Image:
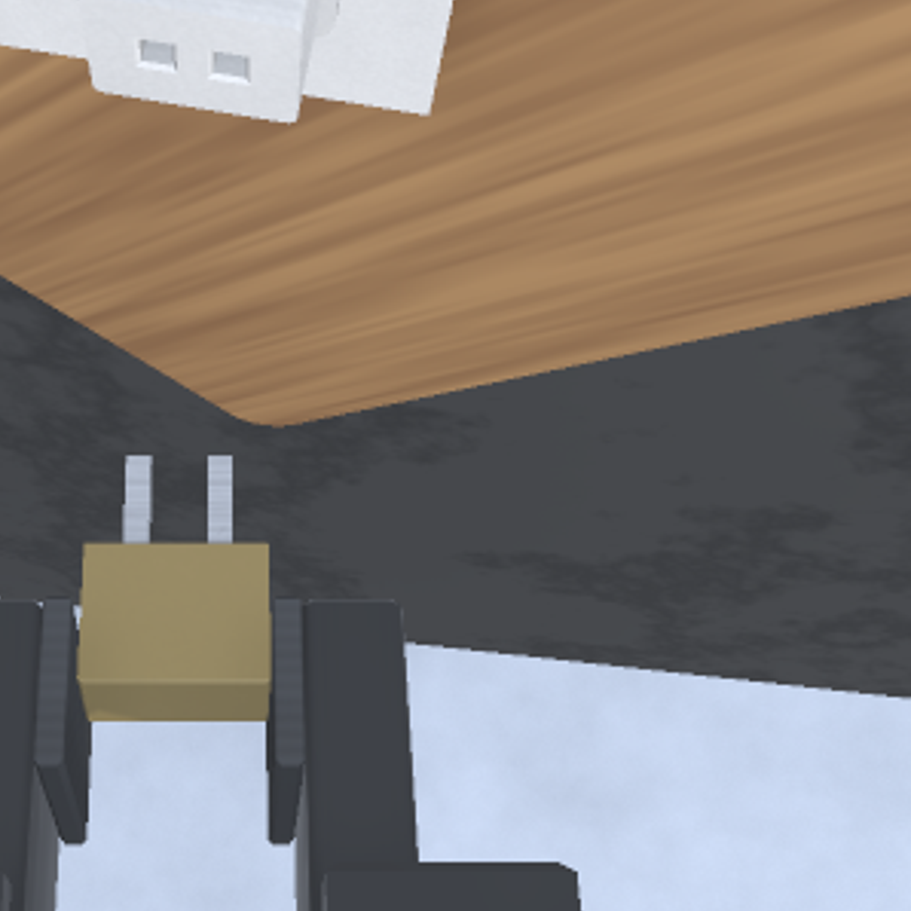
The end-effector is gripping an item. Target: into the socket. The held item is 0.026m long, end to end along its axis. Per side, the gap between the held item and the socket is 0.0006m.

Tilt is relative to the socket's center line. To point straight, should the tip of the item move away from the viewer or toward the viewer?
toward
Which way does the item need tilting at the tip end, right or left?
Right
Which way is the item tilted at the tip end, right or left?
Left
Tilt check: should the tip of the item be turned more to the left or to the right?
right
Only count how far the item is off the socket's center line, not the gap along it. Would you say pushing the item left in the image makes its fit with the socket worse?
No
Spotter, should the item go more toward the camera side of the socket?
No
